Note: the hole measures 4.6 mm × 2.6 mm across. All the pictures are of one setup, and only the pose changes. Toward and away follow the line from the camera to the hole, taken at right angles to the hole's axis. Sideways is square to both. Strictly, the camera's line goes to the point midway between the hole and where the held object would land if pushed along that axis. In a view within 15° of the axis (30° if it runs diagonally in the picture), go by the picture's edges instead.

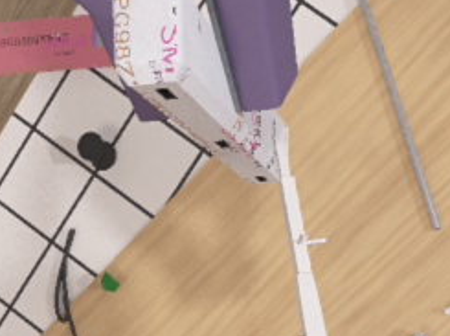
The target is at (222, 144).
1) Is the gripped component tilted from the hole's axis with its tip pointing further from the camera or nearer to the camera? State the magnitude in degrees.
further, 7°
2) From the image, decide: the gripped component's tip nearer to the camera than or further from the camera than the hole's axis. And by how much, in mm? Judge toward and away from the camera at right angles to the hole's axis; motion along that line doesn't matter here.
nearer, 6.4 mm
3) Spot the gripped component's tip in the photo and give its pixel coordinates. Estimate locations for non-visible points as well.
(278, 142)

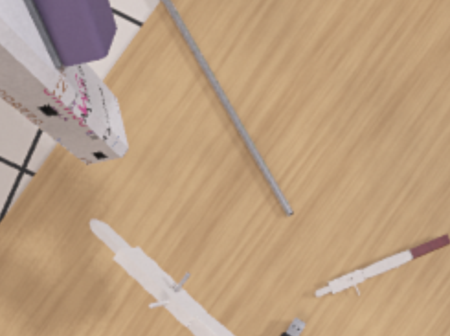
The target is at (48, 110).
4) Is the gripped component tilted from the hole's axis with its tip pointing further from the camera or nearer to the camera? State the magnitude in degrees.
further, 14°
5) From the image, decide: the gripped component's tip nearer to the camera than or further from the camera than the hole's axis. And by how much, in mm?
further, 1.9 mm
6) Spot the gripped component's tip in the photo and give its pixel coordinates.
(93, 221)

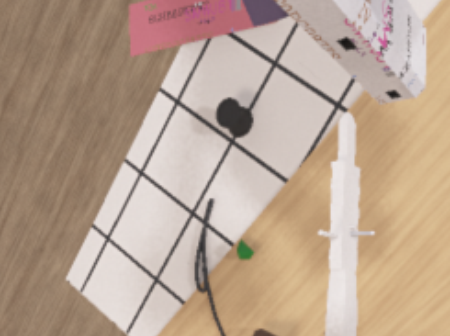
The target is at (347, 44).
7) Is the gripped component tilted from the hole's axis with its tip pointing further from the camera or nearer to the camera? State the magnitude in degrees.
nearer, 3°
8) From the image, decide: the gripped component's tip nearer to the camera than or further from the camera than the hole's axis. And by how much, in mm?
further, 2.8 mm
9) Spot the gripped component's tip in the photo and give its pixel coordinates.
(347, 113)

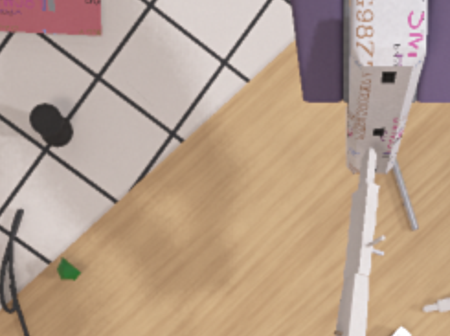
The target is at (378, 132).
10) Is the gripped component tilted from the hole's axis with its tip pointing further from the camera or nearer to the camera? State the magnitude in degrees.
further, 10°
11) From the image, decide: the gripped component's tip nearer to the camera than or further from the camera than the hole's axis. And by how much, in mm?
nearer, 0.4 mm
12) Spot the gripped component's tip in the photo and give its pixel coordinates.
(369, 149)

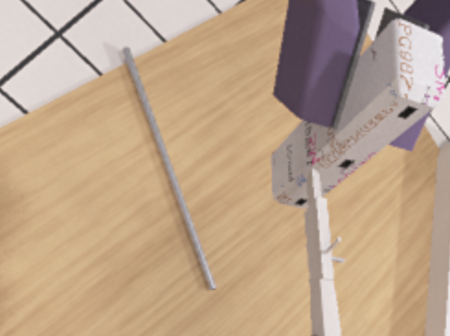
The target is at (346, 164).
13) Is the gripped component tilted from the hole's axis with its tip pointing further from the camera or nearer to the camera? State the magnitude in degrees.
further, 10°
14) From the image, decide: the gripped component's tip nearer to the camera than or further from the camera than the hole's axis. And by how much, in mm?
nearer, 5.6 mm
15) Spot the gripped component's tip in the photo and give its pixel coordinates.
(312, 171)

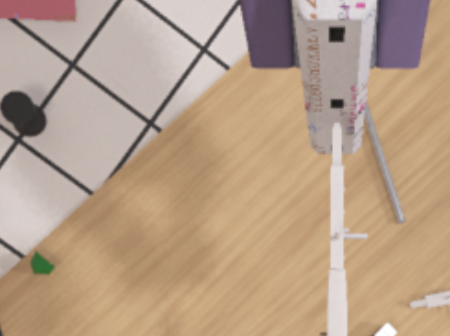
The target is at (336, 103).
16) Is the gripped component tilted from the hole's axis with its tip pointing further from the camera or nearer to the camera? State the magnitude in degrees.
0°
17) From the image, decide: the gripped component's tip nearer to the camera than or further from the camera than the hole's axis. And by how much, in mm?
0.0 mm
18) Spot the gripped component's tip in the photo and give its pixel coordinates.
(337, 124)

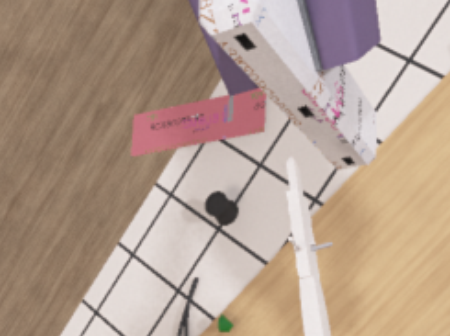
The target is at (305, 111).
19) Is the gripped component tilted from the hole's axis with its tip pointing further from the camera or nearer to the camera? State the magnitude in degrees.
further, 6°
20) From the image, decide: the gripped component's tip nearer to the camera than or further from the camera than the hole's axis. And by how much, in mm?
further, 2.0 mm
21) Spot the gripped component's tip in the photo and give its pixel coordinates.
(291, 159)

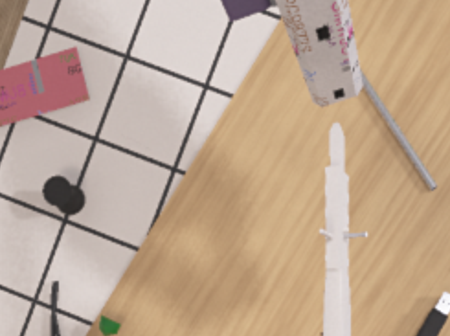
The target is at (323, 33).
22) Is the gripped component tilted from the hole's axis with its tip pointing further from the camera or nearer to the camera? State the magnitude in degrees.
nearer, 1°
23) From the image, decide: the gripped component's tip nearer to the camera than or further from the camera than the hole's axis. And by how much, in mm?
further, 3.5 mm
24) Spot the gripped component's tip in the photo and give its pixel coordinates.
(337, 124)
